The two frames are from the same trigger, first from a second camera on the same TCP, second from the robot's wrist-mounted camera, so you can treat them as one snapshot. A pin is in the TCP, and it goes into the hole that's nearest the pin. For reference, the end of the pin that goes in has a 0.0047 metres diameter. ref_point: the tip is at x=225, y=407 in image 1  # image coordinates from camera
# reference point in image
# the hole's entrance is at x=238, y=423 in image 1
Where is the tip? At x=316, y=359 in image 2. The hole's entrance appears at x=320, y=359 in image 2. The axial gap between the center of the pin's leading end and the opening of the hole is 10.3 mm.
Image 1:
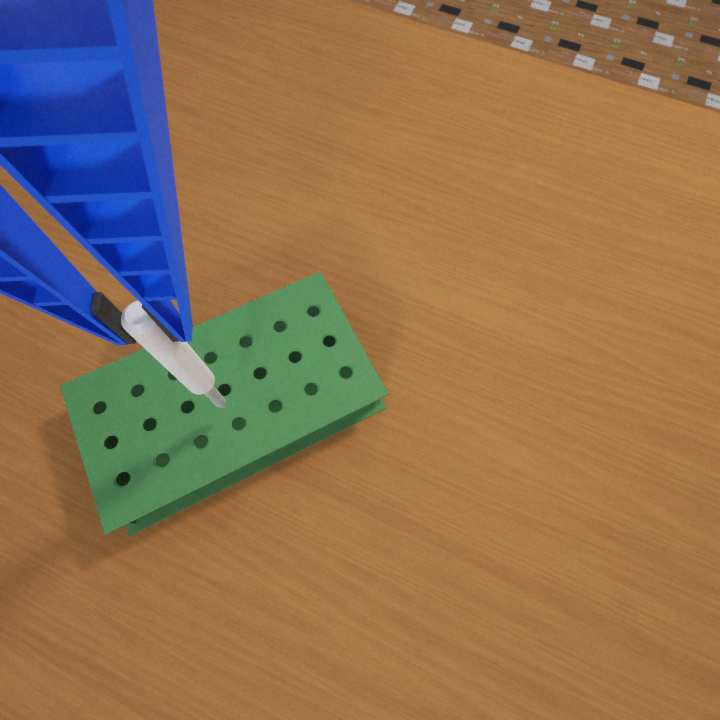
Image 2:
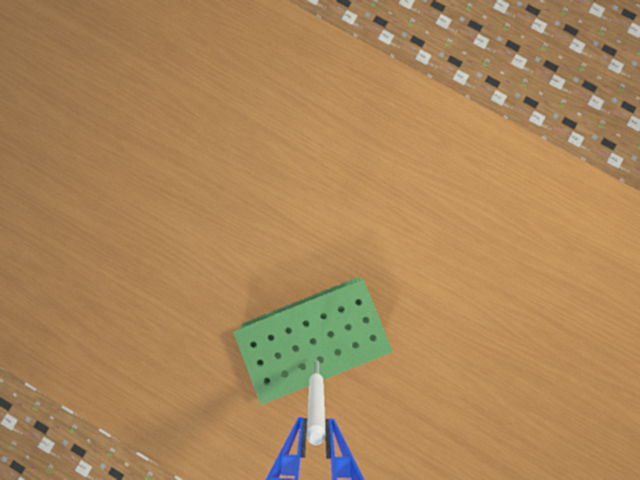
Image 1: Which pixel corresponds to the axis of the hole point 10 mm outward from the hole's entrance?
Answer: x=232, y=417
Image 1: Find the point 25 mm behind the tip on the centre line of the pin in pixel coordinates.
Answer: x=208, y=389
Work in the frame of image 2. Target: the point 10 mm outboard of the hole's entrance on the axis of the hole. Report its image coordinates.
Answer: x=320, y=364
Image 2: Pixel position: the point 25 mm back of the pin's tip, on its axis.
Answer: x=316, y=373
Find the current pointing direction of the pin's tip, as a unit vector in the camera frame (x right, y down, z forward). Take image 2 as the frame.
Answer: [0.00, 0.04, 1.00]
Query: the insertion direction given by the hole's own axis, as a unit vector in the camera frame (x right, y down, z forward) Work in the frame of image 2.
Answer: [0.01, 0.04, 1.00]
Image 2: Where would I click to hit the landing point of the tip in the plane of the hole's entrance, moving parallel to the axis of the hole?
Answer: x=316, y=354
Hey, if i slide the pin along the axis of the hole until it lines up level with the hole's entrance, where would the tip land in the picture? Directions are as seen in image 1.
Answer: x=231, y=413
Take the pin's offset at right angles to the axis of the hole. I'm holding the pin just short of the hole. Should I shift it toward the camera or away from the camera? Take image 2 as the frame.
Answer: I should shift it away from the camera.
